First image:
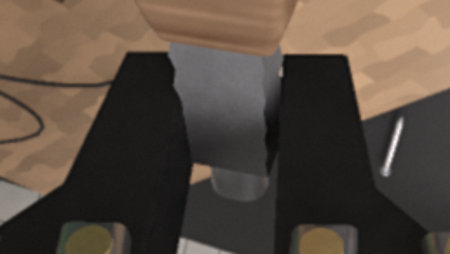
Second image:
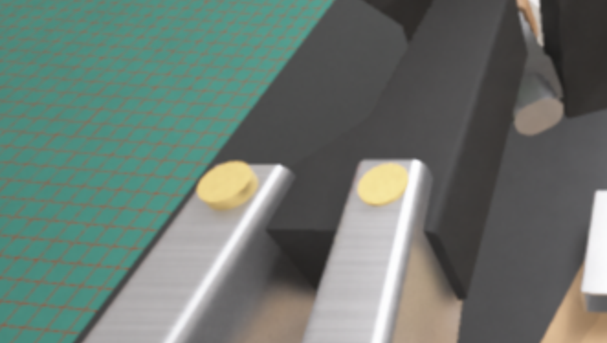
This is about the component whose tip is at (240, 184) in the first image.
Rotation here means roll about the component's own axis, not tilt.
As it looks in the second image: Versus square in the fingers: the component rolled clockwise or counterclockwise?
Counterclockwise
